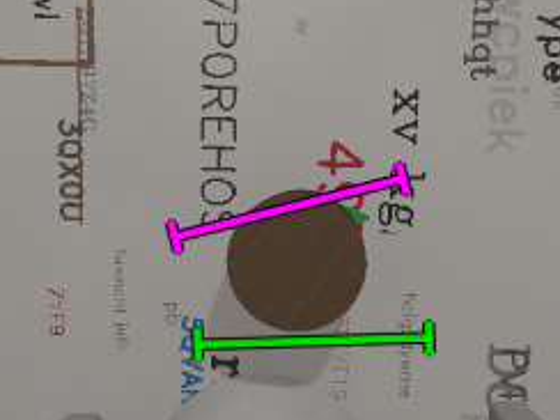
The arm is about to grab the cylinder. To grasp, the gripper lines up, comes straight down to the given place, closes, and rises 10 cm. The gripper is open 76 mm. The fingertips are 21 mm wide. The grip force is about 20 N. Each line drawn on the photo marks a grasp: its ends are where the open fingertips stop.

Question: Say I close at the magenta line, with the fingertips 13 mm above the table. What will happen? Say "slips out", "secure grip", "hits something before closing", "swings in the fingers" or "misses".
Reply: secure grip
